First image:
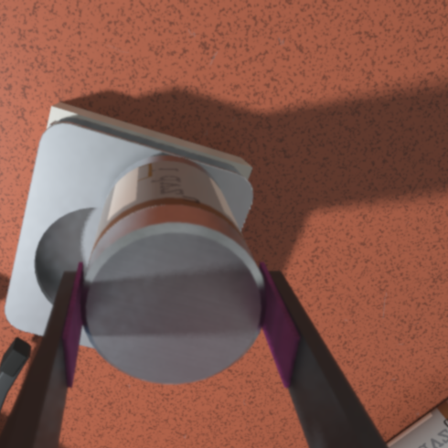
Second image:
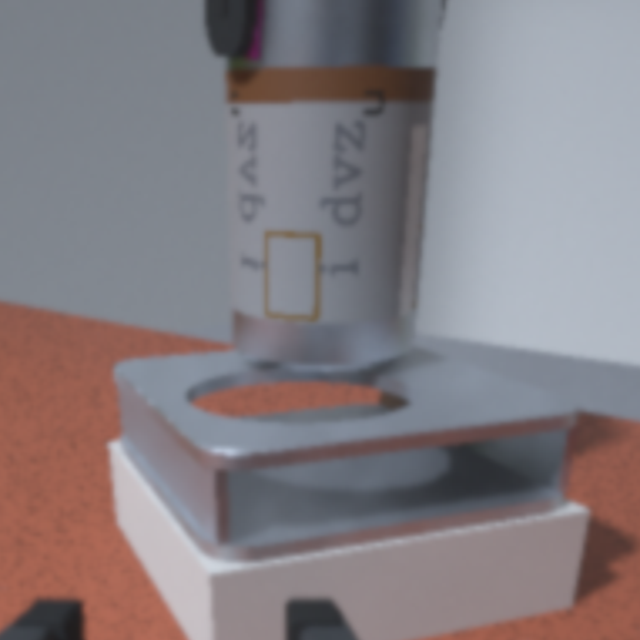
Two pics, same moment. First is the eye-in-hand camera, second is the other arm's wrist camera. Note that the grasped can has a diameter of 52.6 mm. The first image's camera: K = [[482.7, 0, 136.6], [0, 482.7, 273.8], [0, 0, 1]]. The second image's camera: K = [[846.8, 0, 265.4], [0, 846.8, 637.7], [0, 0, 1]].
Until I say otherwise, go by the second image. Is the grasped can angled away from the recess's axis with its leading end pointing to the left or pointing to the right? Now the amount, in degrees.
Left, 0.4°
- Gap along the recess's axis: 3.2 mm
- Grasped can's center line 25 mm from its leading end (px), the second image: (325, 256)
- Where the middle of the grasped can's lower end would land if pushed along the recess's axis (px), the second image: (322, 360)
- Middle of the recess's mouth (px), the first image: (97, 268)

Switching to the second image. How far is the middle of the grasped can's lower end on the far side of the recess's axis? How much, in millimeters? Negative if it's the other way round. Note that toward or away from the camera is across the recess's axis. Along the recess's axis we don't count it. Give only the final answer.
40.0

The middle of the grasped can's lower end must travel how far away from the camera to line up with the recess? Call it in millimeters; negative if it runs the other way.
-40.0
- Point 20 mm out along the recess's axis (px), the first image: (94, 286)
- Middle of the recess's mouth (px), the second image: (300, 392)
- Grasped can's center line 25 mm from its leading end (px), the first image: (166, 235)
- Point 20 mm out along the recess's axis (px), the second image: (301, 308)
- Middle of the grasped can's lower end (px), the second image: (322, 348)
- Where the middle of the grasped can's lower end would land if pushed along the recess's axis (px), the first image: (163, 212)
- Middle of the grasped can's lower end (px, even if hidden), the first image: (164, 214)

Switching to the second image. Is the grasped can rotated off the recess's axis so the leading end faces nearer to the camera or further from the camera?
Further

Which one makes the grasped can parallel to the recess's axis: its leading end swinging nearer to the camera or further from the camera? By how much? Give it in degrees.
Nearer, 3.0°
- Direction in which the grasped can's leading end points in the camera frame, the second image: [0.01, 0.85, 0.53]

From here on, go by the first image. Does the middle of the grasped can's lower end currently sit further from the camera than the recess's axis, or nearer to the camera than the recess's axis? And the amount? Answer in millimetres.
Nearer, 27.6 mm
